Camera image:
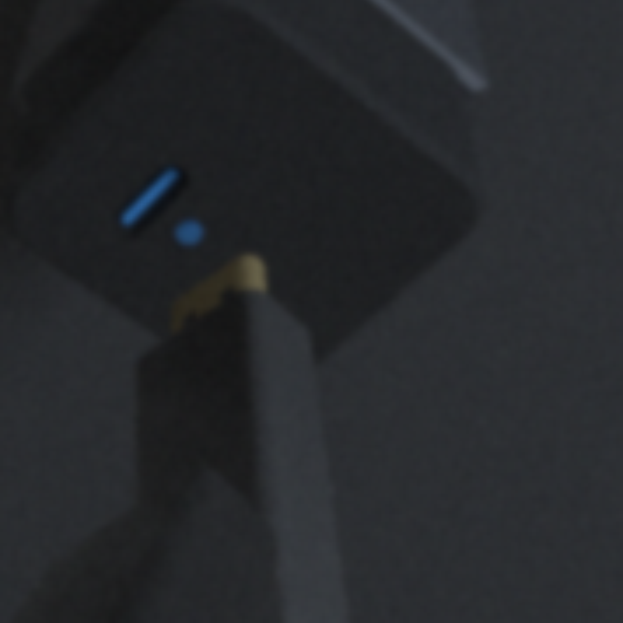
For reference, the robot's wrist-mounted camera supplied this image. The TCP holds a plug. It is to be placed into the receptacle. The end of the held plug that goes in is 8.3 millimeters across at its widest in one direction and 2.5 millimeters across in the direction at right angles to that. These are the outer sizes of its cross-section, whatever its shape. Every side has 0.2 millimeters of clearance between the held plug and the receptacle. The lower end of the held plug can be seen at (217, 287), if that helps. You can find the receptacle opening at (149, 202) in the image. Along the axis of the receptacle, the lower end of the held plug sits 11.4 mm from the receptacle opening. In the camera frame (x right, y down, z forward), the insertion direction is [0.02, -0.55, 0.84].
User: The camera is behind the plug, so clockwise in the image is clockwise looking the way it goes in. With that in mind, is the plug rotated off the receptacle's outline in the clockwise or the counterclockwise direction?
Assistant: It's rotated off in the clockwise direction.
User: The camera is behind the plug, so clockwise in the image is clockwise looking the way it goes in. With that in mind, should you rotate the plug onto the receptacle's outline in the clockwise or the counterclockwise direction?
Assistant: Rotate it in the counterclockwise direction.
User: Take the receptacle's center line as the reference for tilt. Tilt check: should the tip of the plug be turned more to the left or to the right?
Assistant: right
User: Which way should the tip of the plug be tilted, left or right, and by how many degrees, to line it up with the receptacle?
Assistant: Right, 5 degrees
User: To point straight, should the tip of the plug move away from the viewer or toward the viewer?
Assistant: away
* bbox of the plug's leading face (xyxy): [171, 253, 262, 319]
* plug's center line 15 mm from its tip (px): (225, 428)
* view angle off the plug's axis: 40 deg
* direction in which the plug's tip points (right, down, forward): [-0.06, -0.60, 0.80]
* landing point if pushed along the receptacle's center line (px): (222, 205)
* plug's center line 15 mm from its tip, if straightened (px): (209, 418)
